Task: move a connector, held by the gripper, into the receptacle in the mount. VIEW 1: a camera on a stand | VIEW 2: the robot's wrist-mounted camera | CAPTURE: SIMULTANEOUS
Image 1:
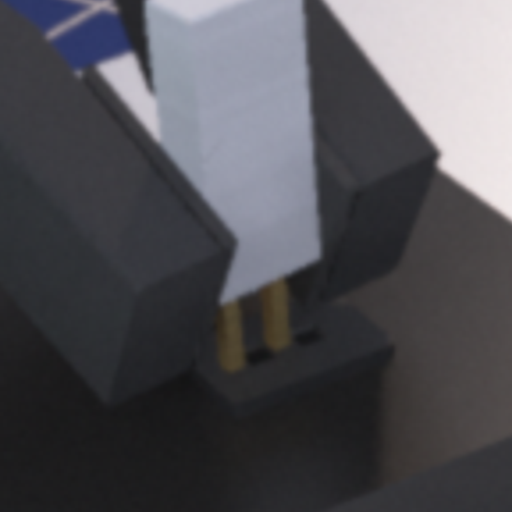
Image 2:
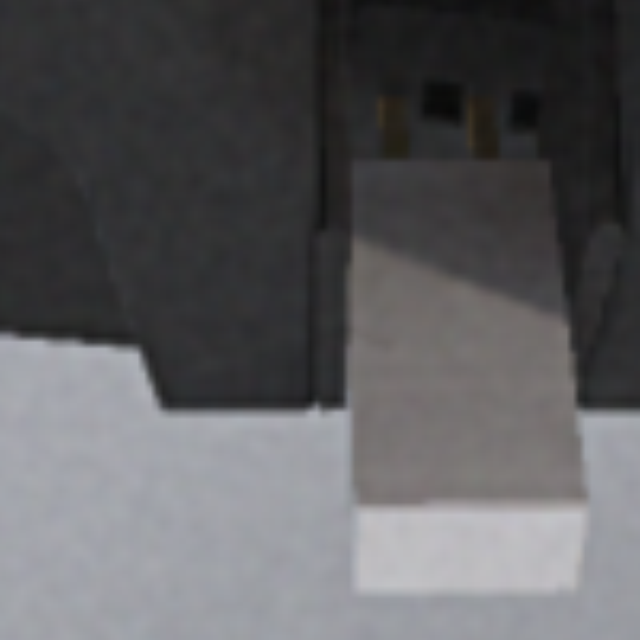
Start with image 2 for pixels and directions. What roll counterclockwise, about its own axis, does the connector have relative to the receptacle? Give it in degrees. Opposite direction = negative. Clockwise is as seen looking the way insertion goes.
7
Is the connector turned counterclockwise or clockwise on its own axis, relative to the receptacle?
Counterclockwise
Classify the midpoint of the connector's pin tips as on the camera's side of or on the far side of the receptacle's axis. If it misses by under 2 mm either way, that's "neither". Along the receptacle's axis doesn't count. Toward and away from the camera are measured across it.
neither
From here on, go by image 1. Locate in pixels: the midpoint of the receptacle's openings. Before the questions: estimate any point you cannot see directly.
[283, 344]
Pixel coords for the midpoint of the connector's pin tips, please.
[255, 355]
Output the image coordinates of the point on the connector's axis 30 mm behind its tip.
[227, 47]
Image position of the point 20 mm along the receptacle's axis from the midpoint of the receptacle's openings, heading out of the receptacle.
[267, 145]
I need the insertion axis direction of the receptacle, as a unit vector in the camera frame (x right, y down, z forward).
[0.10, 0.80, 0.59]
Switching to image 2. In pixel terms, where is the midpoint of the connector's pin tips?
[436, 107]
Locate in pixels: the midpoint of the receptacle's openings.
[487, 108]
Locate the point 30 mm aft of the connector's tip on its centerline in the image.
[462, 473]
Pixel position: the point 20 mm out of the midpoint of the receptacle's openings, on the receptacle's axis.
[509, 340]
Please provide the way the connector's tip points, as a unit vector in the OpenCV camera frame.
[-0.03, -0.81, 0.58]
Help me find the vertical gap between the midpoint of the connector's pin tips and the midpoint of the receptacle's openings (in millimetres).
0.2 mm
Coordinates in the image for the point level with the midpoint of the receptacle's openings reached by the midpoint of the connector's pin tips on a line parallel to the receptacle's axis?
[436, 105]
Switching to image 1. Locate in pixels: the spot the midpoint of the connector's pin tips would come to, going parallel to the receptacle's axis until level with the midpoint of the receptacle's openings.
[255, 356]
